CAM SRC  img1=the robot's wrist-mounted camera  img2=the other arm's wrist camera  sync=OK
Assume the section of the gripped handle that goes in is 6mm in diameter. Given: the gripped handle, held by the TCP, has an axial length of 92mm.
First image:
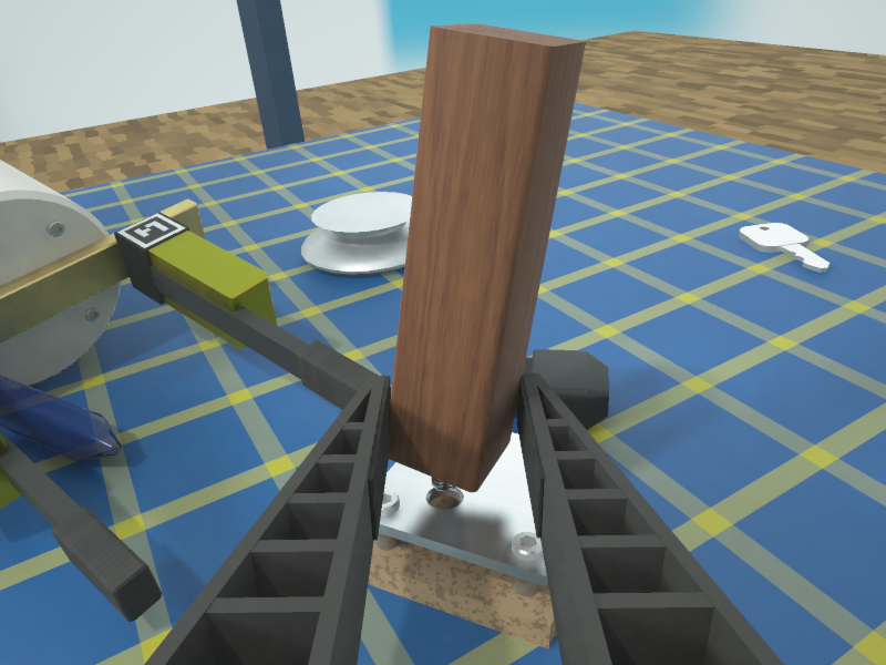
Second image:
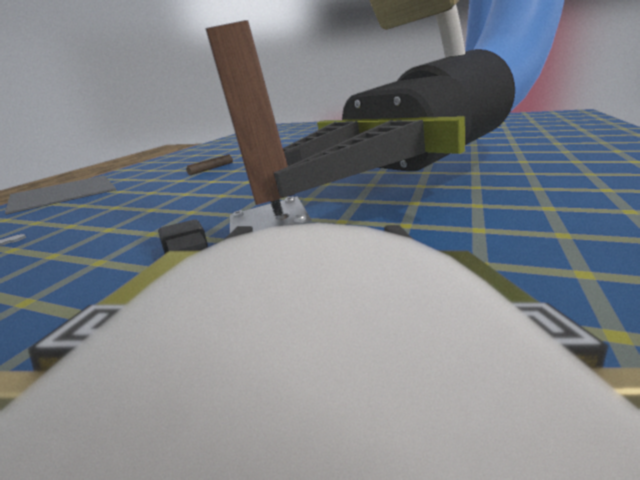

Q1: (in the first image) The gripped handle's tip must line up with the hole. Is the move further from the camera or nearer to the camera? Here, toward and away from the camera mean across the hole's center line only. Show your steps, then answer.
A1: The first image: tip at (443, 483), hole at (444, 497)
The second image: tip at (278, 214), hole at (282, 216)
Let g be the gap along the axis, d the offset away from the first image's camera, and s the offset to the right in the first image
s ≈ -0.1 mm
In the first image it looks 2.9 mm out along the axis: 0.78 g + 0.62 d = 2.9
In the second image it looks 1.6 mm out along the axis: 0.93 g - 0.17 d + 0.31 s = 1.6
Solving: g = 2.1 mm, d = 2.0 mm
Answer: nearer
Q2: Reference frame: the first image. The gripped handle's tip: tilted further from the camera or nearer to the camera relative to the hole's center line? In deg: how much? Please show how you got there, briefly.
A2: If it were straight, the gripped handle would be seen about 52° from end-on
It's seen about 49° from end-on
Its rear end leans 52 - 49 = 3° nearer to the camera, so its tip points further from the camera
Answer: further, 3°
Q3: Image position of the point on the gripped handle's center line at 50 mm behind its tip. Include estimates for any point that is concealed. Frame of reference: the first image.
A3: (474, 279)
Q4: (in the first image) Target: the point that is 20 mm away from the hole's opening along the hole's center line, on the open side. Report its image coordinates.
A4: (442, 419)
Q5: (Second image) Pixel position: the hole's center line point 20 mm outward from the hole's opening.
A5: (273, 182)
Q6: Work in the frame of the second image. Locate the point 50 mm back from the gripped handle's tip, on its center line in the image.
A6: (253, 122)
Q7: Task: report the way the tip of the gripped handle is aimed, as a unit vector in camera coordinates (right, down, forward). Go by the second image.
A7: [0.23, 0.93, 0.30]
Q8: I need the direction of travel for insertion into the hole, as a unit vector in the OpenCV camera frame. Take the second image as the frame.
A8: [0.19, 0.88, 0.44]
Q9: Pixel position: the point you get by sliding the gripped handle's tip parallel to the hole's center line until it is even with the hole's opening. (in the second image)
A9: (279, 218)
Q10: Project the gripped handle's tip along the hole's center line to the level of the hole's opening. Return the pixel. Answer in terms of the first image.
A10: (444, 491)
